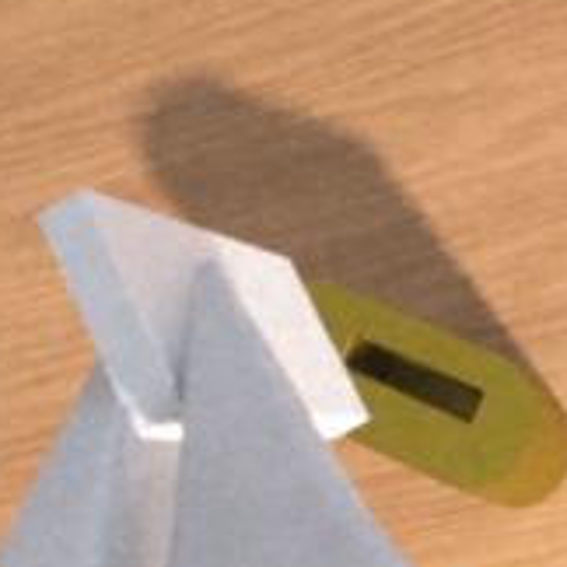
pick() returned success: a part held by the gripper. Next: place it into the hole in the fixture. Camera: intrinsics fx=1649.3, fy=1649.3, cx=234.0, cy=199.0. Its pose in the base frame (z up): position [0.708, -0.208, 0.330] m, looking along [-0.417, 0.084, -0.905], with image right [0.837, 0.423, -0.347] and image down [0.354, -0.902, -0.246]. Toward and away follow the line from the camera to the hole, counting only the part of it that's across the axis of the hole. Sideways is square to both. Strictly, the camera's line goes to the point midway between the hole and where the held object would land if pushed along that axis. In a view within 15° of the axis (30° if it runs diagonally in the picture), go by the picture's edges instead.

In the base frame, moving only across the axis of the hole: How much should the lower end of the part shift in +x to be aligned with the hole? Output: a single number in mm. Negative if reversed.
-2.0
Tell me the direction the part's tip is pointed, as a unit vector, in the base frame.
[-0.07, 0.09, -0.99]
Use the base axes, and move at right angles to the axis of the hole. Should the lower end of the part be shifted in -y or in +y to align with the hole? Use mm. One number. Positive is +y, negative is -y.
+4.0
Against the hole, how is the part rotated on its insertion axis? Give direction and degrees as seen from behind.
Clockwise 39°
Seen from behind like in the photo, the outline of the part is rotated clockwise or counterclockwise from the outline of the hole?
clockwise
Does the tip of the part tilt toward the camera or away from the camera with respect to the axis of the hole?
away
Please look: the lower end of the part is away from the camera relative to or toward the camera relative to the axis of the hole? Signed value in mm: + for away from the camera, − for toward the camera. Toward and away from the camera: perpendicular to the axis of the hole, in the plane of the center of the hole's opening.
-2.3
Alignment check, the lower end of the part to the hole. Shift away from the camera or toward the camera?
away
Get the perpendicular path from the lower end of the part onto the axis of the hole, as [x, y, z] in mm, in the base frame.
[-2.0, 4.0, 0.0]
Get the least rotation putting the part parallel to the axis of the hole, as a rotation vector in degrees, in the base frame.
[-5, -4, 0]
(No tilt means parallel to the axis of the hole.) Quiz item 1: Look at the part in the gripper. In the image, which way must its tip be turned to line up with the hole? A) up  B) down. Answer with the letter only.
B
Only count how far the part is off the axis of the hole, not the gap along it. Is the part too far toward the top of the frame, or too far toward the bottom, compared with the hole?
Too far toward the bottom
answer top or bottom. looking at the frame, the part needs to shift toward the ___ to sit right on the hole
top
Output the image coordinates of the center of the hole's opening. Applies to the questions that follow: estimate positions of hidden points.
(411, 377)
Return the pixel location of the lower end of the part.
(310, 347)
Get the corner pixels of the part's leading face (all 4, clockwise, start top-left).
(254, 279), (289, 259), (369, 418), (332, 437)
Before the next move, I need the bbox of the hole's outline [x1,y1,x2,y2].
[340, 332, 485, 424]
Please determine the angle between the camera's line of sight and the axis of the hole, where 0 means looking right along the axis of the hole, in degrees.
17°
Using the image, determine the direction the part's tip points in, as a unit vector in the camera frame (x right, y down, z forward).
[0.32, 0.14, 0.94]
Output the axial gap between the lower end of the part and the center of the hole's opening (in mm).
59.3 mm
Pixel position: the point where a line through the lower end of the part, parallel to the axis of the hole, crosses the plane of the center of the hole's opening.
(411, 402)
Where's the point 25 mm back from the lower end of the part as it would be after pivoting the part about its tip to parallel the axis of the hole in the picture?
(253, 316)
